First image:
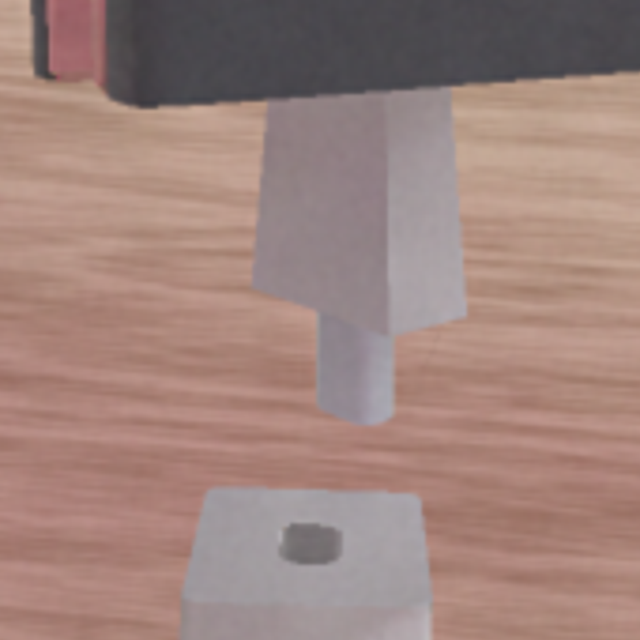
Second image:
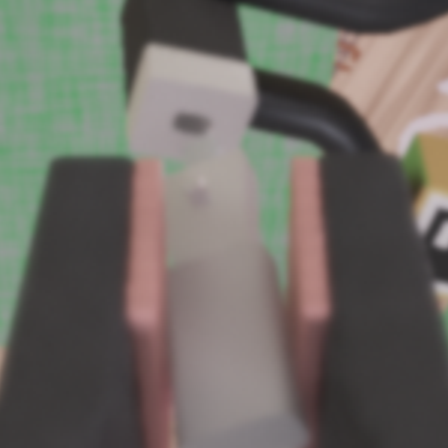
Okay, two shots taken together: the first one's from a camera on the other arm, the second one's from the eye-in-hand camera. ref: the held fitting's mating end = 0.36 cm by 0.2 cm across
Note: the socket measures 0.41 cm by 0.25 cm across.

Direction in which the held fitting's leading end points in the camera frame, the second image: [-0.13, -0.73, 0.67]
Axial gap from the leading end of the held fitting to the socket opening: 0.55 cm
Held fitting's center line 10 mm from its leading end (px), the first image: (356, 172)
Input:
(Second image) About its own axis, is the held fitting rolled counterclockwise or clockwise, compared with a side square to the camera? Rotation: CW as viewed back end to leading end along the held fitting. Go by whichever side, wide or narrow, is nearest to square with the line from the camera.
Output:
Counterclockwise
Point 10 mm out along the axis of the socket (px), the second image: (200, 187)
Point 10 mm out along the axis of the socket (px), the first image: (325, 301)
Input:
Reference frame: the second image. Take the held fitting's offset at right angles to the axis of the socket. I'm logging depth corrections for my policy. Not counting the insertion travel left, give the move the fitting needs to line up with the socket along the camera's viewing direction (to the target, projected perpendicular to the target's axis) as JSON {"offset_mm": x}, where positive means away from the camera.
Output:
{"offset_mm": 1.4}
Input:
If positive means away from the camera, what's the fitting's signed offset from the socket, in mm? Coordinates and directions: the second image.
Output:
-1.4 mm
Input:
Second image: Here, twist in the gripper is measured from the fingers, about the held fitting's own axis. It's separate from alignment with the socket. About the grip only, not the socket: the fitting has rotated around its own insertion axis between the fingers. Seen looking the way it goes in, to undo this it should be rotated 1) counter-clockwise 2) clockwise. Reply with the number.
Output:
2
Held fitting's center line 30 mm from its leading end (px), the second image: (235, 390)
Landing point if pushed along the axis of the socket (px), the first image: (346, 543)
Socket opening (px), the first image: (311, 542)
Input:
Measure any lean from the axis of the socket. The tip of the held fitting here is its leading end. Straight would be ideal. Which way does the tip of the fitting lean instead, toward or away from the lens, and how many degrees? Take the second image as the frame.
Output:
Toward the lens, 3.2°
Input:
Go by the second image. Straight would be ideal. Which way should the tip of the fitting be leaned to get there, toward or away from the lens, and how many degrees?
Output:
Away from the lens, 3.2°
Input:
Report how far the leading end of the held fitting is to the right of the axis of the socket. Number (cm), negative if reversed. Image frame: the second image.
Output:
+0.06
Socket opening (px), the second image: (192, 124)
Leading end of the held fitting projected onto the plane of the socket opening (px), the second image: (196, 113)
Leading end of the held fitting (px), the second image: (200, 147)
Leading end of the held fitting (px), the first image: (354, 411)
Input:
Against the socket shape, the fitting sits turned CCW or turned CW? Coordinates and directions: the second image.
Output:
CCW
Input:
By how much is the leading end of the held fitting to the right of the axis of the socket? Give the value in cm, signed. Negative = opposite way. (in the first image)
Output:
+0.15
